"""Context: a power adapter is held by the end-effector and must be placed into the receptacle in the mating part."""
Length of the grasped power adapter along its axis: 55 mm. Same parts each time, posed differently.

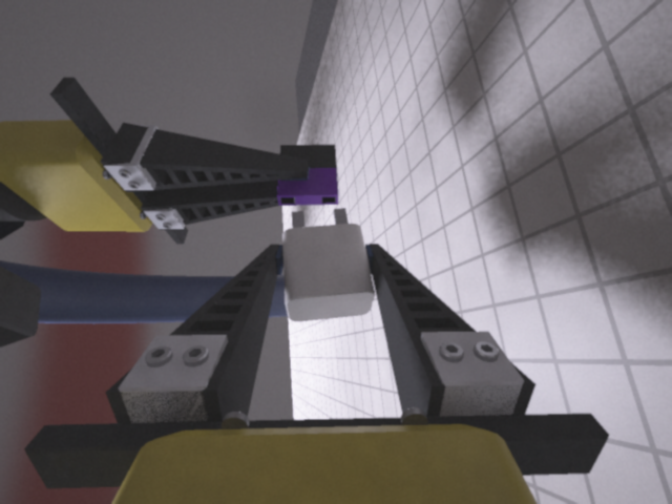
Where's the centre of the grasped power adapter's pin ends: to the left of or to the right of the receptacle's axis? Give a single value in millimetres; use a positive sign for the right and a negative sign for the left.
5

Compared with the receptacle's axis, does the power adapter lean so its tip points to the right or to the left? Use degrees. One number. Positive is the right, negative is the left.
-4

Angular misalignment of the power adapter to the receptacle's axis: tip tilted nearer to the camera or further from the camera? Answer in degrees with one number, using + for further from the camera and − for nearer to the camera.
3

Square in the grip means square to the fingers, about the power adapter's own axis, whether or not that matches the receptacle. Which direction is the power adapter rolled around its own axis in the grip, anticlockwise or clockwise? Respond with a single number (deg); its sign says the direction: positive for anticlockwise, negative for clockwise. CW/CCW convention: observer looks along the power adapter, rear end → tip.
0

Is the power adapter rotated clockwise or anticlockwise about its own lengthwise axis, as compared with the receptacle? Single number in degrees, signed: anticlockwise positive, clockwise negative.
-1

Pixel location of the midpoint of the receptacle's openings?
x=308, y=200

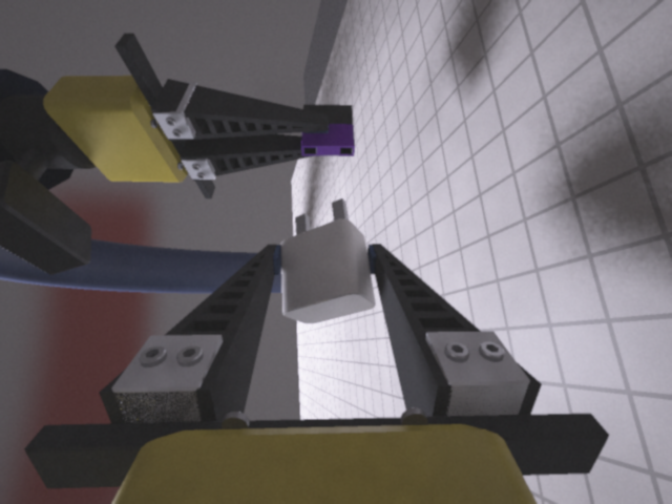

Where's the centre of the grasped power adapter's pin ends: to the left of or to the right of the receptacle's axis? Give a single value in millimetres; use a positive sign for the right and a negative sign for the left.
-5

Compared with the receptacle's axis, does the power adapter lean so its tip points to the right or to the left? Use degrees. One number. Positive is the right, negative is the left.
-5

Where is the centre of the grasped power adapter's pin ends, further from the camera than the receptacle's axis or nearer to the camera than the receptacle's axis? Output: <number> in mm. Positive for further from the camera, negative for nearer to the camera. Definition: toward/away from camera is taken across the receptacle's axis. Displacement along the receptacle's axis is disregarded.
-5

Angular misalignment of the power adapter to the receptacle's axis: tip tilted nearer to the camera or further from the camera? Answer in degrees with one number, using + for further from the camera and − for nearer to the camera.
-2

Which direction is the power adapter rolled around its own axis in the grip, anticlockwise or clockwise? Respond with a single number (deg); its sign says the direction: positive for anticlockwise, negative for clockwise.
29

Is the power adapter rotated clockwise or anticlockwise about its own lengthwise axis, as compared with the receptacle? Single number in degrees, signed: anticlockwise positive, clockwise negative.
29

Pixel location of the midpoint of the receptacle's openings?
x=328, y=151

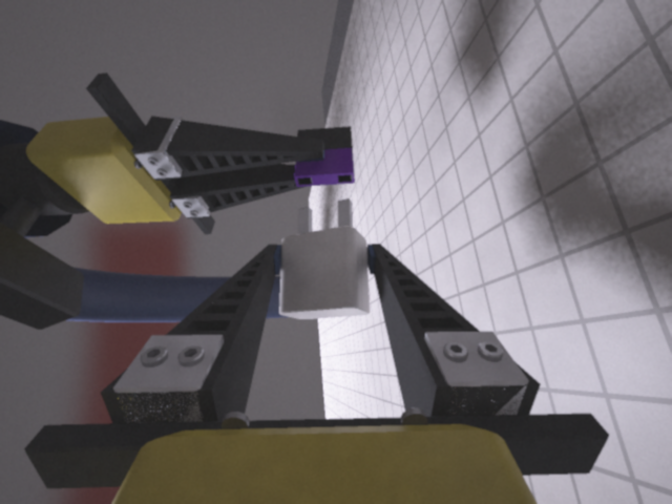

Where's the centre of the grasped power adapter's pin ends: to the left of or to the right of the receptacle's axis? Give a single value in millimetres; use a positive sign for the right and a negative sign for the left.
0

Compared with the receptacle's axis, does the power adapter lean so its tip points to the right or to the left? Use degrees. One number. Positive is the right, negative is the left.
0

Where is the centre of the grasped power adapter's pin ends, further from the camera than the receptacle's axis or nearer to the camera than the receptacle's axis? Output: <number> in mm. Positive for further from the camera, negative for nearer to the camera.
-2

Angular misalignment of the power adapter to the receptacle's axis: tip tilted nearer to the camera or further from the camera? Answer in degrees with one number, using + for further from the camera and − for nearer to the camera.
-14

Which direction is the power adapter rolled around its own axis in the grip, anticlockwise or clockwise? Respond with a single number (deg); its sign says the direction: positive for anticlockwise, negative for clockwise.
24

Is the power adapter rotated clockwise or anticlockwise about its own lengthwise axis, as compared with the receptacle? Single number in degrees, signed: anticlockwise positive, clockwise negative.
19

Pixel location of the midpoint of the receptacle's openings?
x=325, y=179

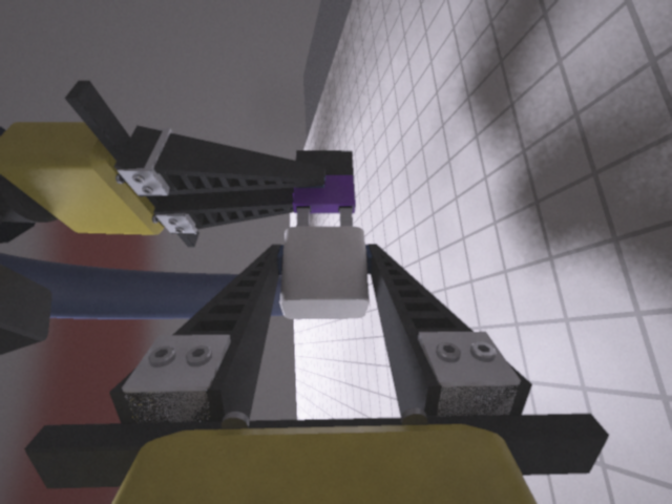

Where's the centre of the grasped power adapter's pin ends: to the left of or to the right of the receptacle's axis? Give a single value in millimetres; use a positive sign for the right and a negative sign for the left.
0

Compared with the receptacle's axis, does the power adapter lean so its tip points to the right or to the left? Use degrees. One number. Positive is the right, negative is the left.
0

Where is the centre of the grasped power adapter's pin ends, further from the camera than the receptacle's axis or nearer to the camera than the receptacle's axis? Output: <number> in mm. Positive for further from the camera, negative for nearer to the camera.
0

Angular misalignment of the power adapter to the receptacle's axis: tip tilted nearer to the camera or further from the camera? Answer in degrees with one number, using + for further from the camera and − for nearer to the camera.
0

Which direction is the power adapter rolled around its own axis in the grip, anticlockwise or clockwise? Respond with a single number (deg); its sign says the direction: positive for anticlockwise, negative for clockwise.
0

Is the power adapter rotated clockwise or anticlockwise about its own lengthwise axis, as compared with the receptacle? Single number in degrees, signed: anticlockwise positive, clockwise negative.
0

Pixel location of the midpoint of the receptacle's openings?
x=324, y=208

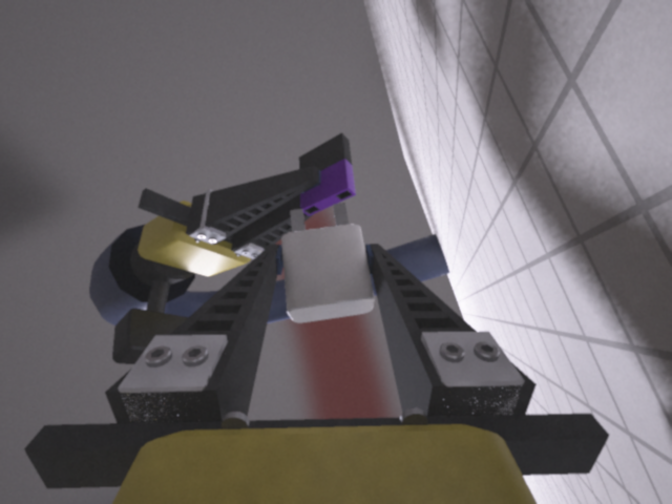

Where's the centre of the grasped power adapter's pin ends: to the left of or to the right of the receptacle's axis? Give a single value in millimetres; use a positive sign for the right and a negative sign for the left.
-5

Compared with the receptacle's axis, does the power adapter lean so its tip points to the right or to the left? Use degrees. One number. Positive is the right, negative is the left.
-4

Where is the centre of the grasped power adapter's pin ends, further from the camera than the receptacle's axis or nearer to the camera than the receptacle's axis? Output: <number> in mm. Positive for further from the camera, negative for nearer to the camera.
-9

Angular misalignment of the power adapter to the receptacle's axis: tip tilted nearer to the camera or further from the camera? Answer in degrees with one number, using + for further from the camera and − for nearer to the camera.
0

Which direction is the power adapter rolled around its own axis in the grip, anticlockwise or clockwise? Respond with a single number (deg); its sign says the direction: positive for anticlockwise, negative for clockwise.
4

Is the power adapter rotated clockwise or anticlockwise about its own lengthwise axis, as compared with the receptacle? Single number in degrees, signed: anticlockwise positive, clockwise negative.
-32

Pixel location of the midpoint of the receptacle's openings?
x=327, y=202

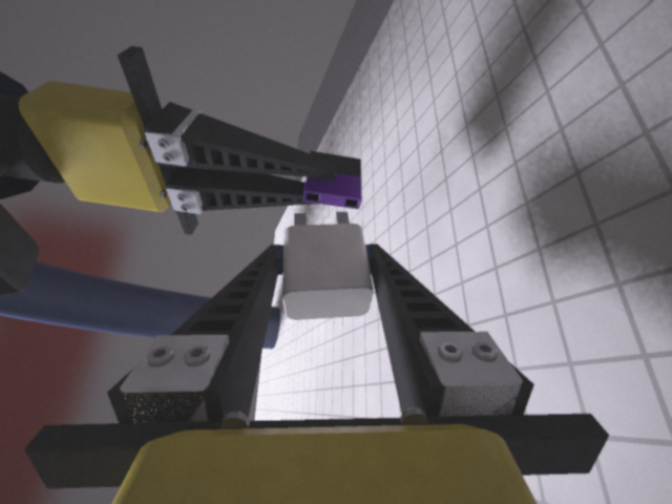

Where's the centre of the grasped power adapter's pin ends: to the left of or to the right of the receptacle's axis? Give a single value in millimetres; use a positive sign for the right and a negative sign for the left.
-6

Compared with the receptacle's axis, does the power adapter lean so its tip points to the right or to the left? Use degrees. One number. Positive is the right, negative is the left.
-7

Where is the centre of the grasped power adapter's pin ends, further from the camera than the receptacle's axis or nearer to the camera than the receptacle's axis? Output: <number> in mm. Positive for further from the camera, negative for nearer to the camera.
-1

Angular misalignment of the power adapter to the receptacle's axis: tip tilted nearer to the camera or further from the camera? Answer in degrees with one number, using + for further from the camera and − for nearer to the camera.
-1

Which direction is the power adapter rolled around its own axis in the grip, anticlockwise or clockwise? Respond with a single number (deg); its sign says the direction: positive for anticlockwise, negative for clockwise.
-1

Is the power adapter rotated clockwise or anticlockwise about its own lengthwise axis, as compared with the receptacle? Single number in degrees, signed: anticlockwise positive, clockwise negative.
7

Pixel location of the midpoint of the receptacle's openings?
x=332, y=200

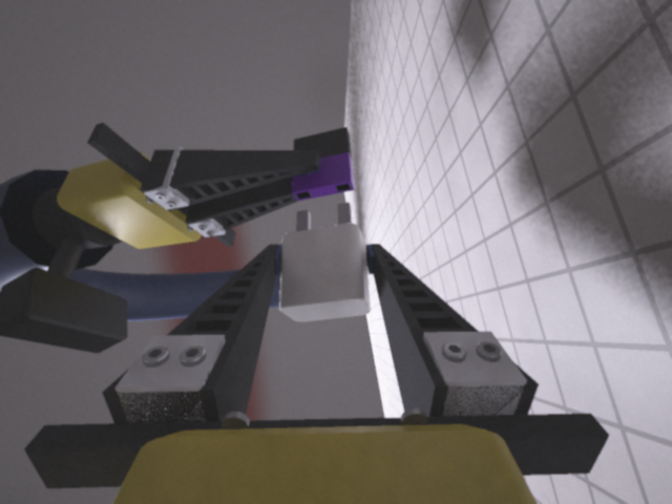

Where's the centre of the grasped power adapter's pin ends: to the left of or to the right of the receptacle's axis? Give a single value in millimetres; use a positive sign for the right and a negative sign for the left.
0

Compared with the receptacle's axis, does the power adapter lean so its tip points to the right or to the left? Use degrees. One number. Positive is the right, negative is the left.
0

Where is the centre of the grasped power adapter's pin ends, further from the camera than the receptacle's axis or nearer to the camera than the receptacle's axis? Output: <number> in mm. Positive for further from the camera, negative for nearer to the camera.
0

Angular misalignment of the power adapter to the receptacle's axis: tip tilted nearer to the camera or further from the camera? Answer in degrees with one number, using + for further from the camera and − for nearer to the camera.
0

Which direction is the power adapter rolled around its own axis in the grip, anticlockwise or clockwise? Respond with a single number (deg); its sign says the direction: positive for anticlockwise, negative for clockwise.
16

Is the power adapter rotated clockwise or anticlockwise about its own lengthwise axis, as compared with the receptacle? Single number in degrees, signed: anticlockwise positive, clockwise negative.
0

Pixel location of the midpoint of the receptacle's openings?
x=323, y=191

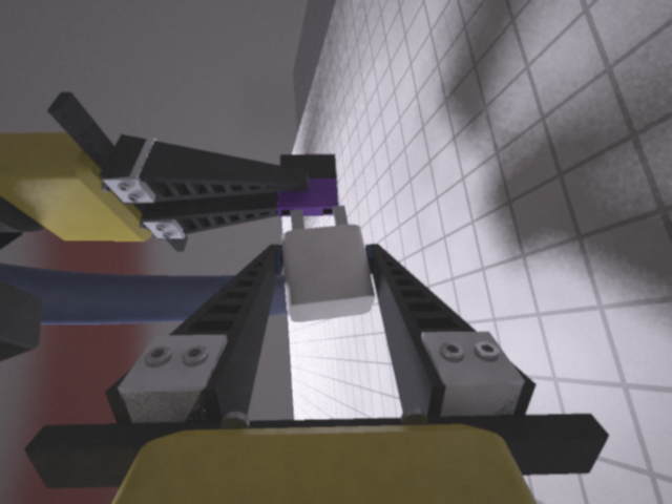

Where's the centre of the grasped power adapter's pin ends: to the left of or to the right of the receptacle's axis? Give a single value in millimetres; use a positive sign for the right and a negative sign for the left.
5

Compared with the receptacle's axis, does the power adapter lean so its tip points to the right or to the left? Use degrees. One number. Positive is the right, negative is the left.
-5

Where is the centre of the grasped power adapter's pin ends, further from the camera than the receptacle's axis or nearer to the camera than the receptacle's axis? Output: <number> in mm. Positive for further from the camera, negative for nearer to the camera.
-5

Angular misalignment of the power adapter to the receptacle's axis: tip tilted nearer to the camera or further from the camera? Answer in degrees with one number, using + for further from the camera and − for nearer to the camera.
-1

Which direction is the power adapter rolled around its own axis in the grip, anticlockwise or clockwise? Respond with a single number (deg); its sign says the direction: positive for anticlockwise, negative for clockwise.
0

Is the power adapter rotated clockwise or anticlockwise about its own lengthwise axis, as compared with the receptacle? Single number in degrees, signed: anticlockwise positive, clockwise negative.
0

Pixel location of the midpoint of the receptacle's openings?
x=308, y=211
